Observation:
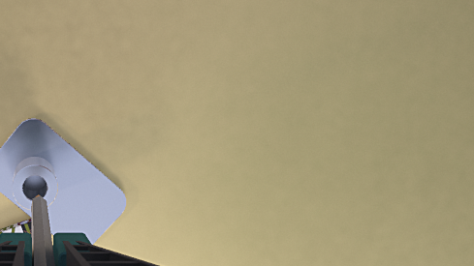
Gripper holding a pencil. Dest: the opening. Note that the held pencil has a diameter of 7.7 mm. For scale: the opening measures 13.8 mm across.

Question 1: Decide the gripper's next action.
It's lined up and straight, so guide it straight in.
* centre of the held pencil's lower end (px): (38, 195)
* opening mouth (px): (35, 188)
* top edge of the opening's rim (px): (35, 175)
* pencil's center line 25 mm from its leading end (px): (39, 208)
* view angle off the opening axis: 13°
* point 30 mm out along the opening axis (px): (35, 201)
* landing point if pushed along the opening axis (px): (37, 185)
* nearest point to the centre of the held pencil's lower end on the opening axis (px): (35, 198)
